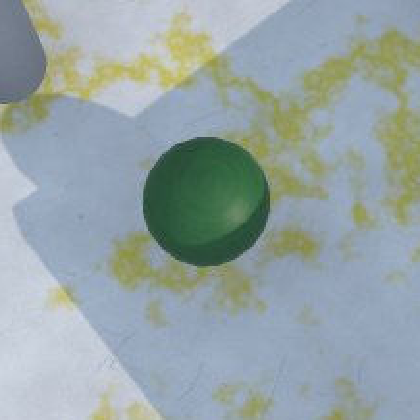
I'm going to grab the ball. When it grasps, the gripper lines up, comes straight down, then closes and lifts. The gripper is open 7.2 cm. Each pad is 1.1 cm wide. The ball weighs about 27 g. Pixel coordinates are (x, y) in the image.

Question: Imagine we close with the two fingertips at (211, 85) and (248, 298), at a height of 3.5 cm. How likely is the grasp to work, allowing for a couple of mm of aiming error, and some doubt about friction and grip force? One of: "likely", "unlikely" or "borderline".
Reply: borderline
